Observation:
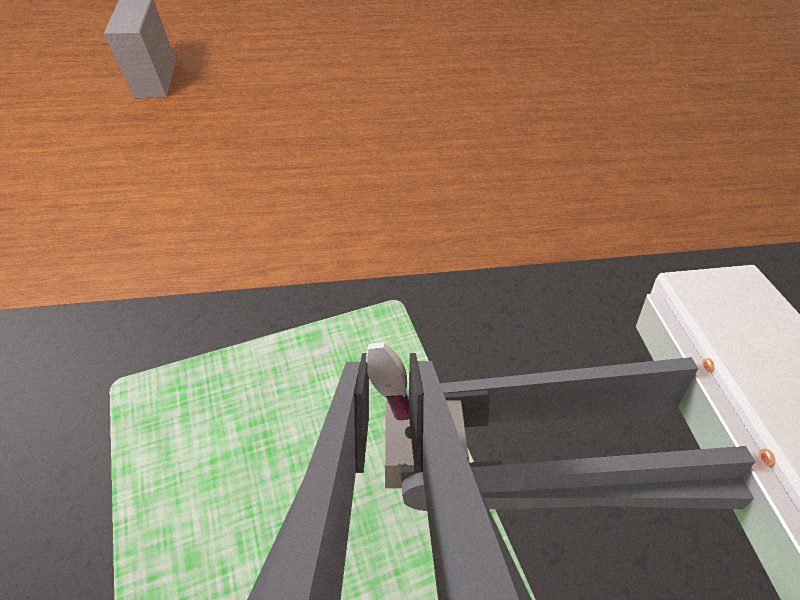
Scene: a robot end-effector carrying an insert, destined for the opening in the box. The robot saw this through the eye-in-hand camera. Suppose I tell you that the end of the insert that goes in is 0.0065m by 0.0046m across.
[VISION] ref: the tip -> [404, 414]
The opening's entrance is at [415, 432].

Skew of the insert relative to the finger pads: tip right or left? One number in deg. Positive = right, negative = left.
16

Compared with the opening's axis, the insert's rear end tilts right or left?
left

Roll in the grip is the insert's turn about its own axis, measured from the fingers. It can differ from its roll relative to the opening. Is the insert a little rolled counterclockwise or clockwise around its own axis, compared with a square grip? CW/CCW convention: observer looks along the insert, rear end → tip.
clockwise

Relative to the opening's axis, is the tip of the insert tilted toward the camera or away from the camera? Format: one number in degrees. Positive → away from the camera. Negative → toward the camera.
-5

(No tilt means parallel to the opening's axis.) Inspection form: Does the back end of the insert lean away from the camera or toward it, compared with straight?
The back end leans 5° away from the camera.

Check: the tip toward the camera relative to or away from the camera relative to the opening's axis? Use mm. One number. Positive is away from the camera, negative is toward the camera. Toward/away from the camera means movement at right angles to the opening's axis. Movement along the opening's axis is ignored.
0.1

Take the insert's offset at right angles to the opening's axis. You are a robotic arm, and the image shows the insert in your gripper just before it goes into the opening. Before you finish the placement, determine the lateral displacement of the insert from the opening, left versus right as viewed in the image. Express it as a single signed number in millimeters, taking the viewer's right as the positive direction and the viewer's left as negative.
-3.9 mm

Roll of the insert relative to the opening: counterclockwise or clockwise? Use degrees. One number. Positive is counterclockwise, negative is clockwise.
-8

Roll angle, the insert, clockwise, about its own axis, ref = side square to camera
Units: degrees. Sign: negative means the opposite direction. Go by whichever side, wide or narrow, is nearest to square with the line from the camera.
24

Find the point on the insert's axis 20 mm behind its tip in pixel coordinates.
[386, 372]

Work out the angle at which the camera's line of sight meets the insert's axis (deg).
41 degrees

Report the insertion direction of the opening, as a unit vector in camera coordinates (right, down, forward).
[-0.02, 0.73, 0.68]

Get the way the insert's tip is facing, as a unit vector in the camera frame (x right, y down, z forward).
[0.26, 0.77, 0.59]

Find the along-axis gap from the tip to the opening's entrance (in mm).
9.9 mm

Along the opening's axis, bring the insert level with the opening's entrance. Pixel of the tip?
[403, 431]

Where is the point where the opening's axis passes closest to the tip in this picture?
[416, 415]
